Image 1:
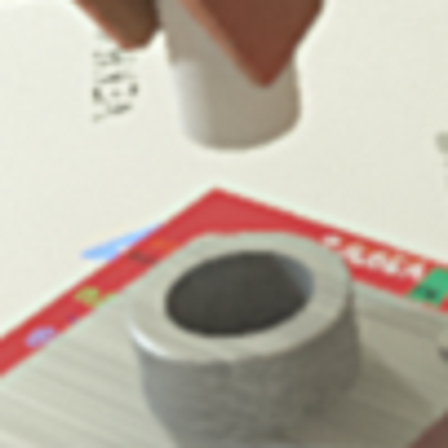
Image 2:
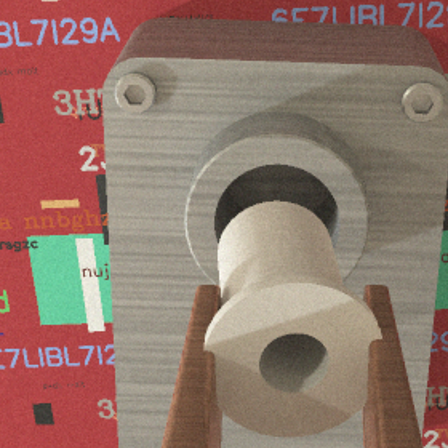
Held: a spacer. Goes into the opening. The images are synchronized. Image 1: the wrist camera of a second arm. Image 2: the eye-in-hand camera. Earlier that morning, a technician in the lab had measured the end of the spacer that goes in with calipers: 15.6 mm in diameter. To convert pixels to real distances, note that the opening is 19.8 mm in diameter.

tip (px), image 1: [240, 114]
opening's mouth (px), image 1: [239, 292]
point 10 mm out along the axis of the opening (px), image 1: [229, 229]
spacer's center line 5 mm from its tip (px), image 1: [235, 82]
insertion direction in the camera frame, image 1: [0.05, 0.87, 0.49]
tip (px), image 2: [275, 253]
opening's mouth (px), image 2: [277, 224]
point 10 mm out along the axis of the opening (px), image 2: [276, 249]
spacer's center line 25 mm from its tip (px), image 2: [292, 350]
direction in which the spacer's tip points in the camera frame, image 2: [-0.09, -0.53, 0.84]
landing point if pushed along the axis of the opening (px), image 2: [277, 192]
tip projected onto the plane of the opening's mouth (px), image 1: [265, 272]

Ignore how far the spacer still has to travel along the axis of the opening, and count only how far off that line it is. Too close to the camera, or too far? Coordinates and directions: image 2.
Too close.

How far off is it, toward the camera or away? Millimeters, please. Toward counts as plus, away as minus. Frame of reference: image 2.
+5.3 mm

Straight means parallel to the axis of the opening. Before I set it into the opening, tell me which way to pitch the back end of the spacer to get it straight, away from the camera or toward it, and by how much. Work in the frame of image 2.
Toward the camera by 4°

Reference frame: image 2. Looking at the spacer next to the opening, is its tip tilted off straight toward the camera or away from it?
Its tip is tilted off toward the camera.

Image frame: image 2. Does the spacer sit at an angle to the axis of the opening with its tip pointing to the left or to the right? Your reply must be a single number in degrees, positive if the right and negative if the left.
-5

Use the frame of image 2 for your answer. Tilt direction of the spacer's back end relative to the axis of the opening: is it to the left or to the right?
right
